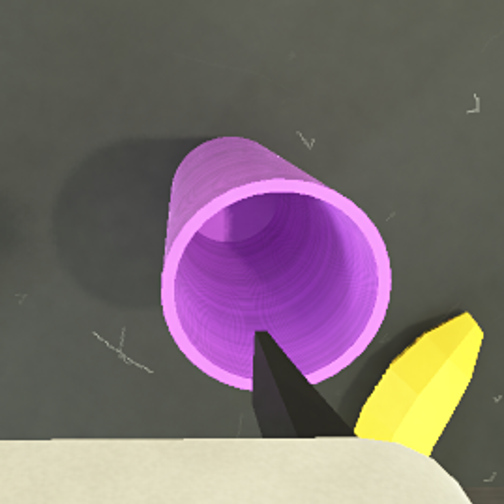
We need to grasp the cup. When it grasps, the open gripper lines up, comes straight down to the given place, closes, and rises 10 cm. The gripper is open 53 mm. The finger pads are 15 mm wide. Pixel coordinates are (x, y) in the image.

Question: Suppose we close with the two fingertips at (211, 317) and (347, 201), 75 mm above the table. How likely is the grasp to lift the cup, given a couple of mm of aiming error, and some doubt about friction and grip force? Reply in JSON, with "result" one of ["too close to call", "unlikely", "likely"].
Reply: {"result": "too close to call"}
